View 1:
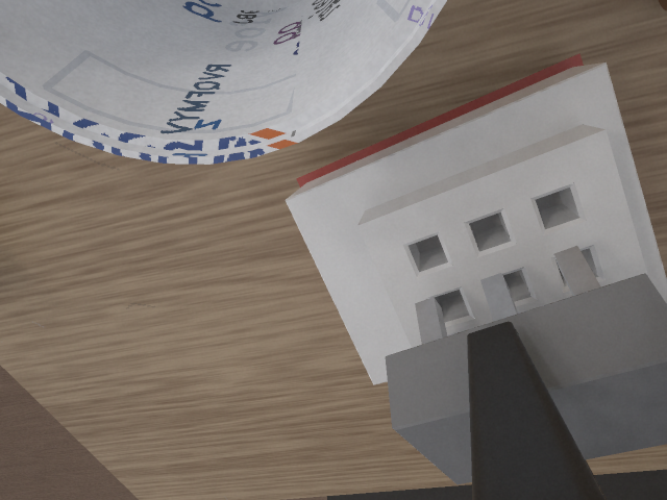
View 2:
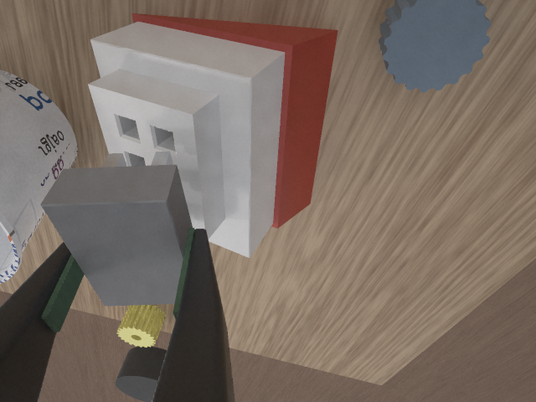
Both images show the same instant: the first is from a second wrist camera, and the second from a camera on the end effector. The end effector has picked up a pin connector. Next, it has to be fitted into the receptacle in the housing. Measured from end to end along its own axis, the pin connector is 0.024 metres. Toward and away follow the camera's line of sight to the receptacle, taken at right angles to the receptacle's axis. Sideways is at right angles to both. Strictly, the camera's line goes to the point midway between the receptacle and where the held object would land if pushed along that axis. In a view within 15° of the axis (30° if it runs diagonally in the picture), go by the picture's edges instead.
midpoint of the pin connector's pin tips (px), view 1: (504, 301)
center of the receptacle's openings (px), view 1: (501, 262)
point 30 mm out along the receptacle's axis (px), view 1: (538, 346)
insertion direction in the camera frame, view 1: [0.19, -0.33, 0.93]
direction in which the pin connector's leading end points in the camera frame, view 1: [0.00, -0.69, 0.72]
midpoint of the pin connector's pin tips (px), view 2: (152, 193)
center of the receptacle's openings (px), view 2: (152, 170)
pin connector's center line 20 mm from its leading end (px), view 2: (134, 249)
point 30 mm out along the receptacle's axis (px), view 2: (69, 238)
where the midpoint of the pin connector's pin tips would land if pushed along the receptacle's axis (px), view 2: (167, 180)
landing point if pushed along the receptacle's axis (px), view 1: (498, 287)

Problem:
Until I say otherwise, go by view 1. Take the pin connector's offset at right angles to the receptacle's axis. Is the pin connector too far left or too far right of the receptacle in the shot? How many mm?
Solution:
Left, 2.1 mm

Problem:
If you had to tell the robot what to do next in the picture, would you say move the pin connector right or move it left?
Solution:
I'd say move it right.

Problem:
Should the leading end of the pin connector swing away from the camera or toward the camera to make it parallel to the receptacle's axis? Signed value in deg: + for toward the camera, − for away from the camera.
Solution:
-27

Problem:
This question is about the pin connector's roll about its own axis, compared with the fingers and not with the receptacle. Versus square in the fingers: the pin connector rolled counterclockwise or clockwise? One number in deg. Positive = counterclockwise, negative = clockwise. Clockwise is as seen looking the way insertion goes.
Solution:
0

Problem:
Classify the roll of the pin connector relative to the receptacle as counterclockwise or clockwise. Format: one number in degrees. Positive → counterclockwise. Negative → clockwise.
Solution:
4

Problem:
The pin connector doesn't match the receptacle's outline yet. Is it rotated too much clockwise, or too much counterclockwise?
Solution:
It's rotated too much counterclockwise.

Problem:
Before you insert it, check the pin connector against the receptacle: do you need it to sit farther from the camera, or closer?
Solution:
Closer
